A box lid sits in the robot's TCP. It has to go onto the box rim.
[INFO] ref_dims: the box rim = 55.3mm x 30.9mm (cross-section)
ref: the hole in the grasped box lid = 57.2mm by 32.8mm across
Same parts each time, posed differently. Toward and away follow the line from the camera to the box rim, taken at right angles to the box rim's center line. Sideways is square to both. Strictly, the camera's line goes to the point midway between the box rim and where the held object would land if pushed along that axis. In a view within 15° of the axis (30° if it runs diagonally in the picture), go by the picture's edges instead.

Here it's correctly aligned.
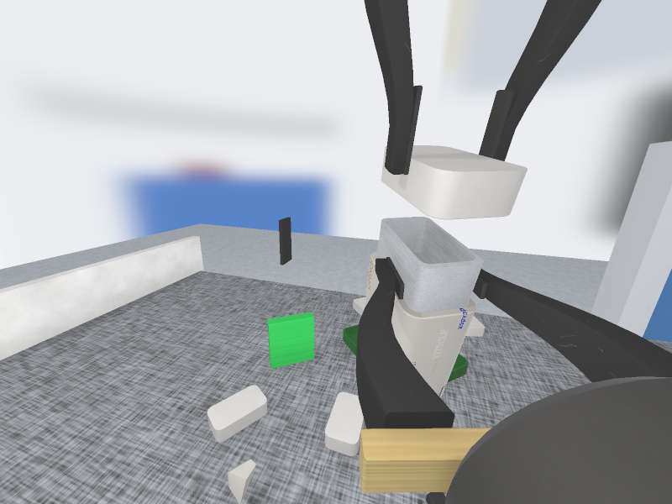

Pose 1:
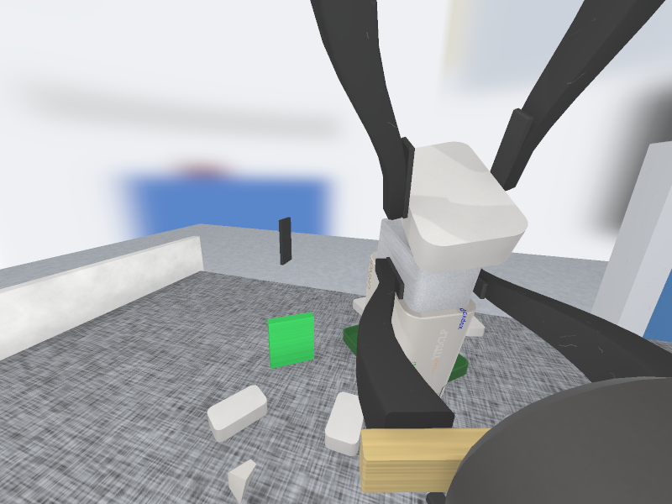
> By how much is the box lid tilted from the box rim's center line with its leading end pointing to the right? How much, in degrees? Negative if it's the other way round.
0
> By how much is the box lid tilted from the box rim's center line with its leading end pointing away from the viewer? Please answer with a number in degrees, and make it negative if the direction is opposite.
24
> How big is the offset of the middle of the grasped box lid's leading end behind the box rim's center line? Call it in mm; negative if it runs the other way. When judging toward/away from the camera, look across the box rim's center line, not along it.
-6.9

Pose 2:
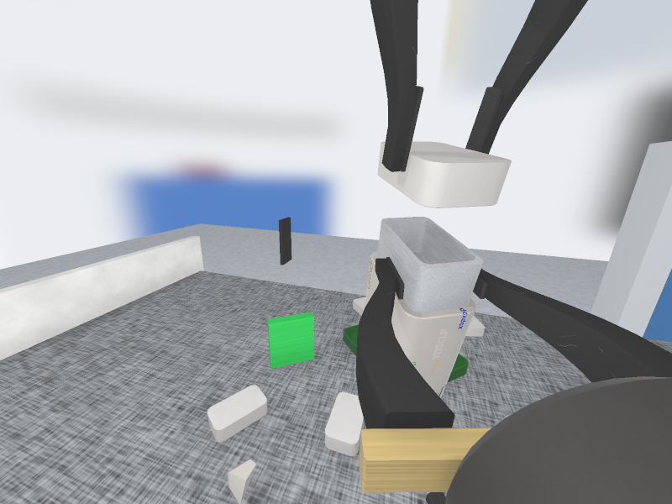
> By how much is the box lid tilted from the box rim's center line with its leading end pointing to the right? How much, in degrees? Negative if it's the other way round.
0
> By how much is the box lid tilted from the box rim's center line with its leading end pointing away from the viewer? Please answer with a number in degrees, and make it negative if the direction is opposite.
0
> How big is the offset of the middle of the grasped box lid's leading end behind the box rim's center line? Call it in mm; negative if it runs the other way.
8.6
